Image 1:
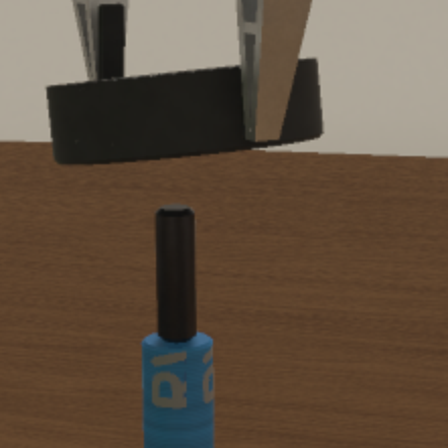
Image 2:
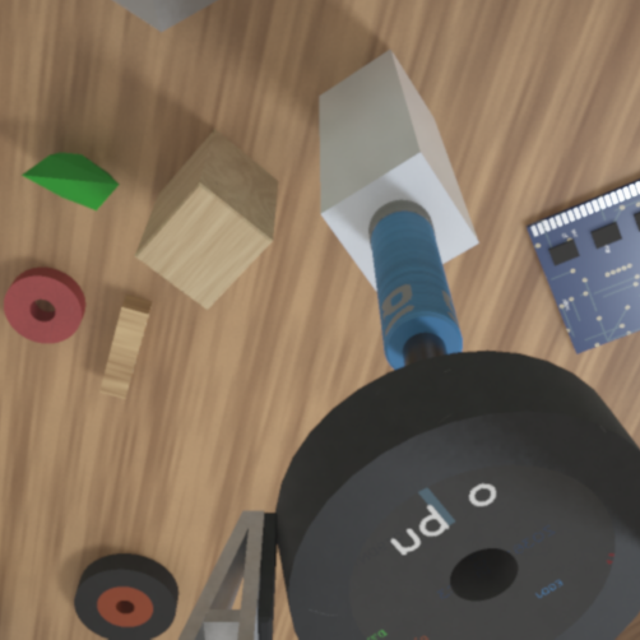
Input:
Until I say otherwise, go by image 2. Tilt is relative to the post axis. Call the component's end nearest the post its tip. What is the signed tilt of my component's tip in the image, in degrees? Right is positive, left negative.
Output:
-9°
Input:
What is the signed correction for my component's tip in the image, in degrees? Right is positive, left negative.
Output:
9°
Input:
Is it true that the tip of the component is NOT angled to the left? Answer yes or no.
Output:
no
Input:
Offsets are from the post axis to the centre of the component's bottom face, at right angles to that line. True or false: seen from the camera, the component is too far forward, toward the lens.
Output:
False
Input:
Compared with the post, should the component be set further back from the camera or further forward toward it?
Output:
Further forward
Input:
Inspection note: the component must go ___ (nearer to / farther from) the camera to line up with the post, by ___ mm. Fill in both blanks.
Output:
Nearer to, 4 mm
